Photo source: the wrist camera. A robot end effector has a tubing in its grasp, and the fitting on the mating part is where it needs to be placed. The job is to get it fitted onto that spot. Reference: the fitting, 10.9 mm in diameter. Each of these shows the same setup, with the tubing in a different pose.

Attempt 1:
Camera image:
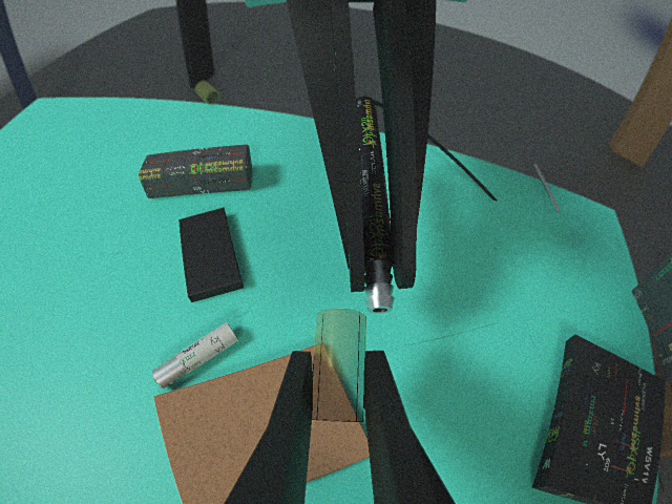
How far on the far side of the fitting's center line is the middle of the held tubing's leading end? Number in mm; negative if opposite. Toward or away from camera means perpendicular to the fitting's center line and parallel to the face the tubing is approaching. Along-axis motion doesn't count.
-16
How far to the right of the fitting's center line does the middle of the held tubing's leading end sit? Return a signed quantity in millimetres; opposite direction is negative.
-13
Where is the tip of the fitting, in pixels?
(380, 310)
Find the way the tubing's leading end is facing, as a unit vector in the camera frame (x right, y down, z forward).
[0.05, -0.89, 0.45]

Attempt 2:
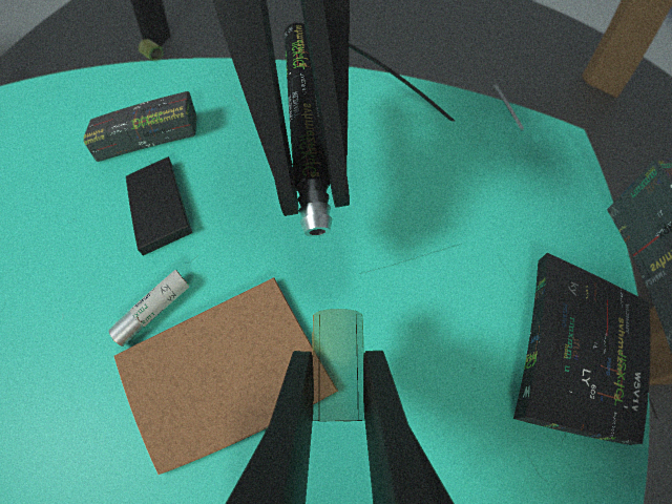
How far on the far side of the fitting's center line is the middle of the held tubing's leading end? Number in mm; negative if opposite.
-1
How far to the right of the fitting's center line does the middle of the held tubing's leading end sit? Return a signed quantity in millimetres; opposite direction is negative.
3
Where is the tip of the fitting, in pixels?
(317, 232)
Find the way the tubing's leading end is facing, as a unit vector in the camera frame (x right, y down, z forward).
[-0.01, -0.89, 0.46]

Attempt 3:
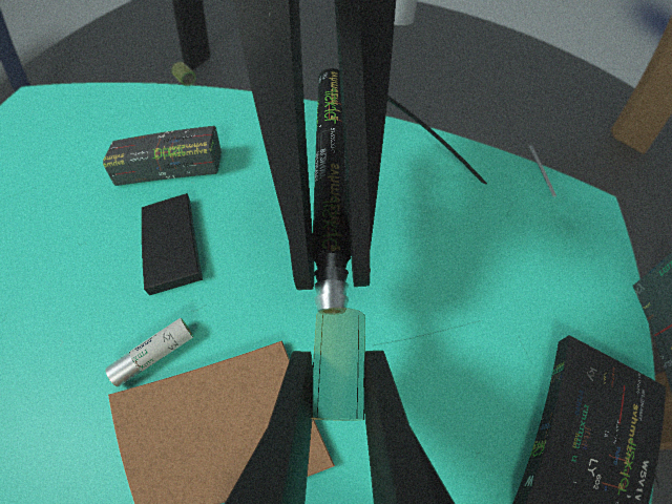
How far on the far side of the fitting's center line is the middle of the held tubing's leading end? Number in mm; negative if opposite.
1
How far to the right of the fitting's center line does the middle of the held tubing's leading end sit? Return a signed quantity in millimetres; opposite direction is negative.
3
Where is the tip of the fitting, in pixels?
(331, 311)
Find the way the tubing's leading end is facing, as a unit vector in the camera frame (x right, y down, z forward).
[0.04, -0.85, 0.52]

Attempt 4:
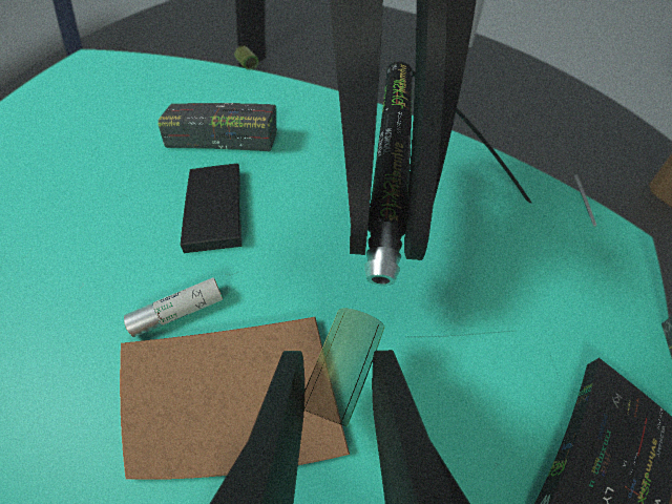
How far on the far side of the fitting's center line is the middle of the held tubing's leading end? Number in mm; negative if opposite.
7
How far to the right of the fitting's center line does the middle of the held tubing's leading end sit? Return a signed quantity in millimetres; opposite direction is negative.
-4
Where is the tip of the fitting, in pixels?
(380, 280)
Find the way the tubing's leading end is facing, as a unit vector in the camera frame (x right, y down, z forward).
[0.37, -0.83, 0.43]

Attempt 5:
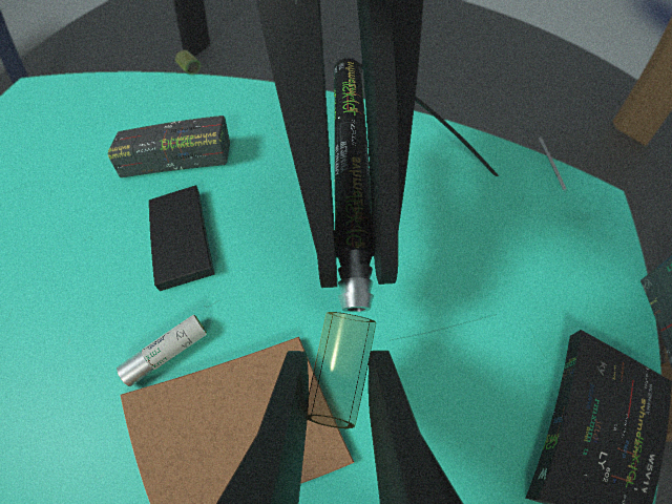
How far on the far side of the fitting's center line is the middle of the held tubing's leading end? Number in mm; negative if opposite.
-1
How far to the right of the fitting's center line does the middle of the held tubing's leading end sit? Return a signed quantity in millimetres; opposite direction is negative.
-2
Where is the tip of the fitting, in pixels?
(356, 309)
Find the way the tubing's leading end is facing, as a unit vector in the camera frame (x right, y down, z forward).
[0.20, -0.94, 0.29]

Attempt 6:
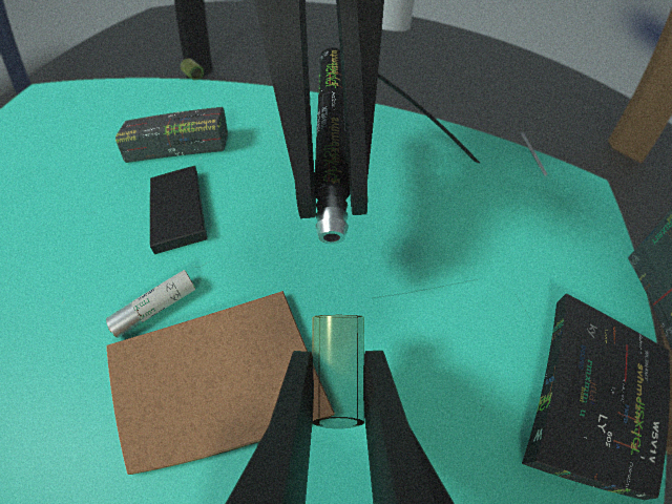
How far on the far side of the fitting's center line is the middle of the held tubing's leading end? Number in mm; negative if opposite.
1
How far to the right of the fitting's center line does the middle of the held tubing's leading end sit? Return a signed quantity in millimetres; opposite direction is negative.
2
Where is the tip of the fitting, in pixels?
(331, 237)
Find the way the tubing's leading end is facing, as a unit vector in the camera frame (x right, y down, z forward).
[0.00, -0.97, 0.26]

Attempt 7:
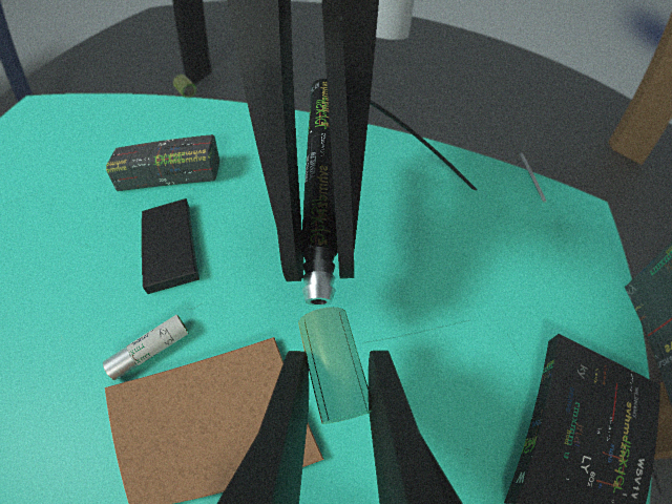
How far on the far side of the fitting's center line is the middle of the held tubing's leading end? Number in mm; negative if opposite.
-2
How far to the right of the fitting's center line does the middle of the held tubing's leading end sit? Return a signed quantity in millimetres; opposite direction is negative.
1
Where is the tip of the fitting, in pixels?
(318, 302)
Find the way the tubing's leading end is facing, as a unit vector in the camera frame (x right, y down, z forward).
[-0.24, -0.81, 0.54]

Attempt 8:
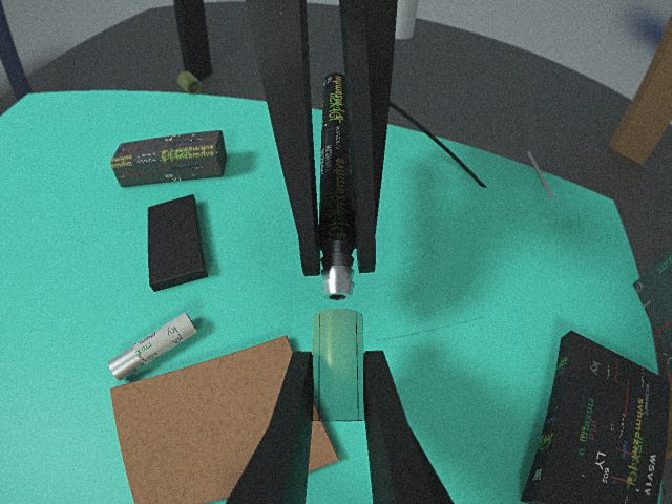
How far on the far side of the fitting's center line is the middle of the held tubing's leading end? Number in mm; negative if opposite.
0
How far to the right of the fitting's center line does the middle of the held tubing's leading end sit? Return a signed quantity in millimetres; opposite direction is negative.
0
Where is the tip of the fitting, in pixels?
(337, 297)
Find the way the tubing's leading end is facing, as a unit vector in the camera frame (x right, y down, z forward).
[-0.01, -0.89, 0.46]
